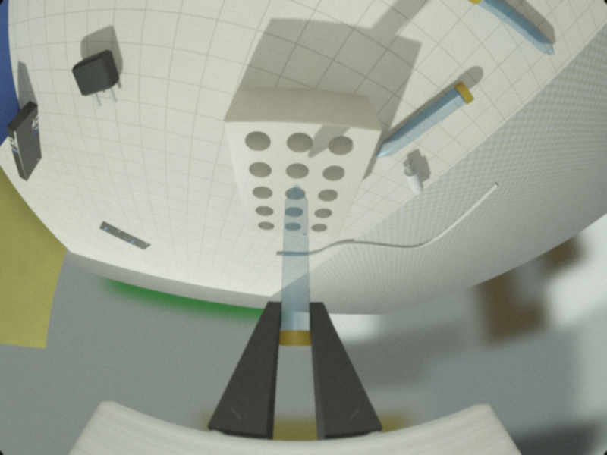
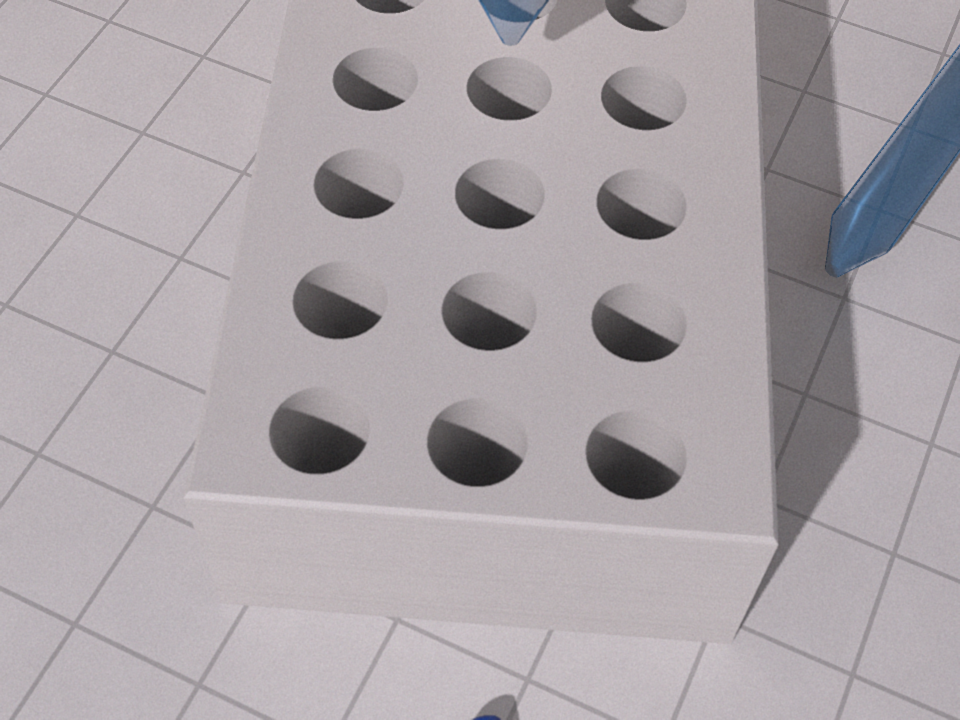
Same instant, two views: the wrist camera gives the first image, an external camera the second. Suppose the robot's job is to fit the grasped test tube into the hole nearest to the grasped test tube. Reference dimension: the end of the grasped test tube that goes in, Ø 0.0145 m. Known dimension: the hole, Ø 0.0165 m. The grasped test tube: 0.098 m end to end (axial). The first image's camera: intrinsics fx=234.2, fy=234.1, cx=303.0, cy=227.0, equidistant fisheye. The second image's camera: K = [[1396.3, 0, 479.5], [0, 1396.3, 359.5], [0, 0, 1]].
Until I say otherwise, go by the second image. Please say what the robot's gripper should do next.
It's lined up and straight, so push it straight in.
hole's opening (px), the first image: [297, 171]
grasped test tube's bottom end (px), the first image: [296, 186]
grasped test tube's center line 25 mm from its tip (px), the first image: [296, 218]
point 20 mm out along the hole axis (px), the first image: [296, 193]
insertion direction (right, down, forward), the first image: [0.00, -0.87, 0.50]
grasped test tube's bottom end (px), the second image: [510, 38]
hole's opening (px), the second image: [509, 88]
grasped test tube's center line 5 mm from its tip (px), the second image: [511, 18]
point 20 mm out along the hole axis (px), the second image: [513, 11]
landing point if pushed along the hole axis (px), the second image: [508, 89]
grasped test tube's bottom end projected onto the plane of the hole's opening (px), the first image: [297, 171]
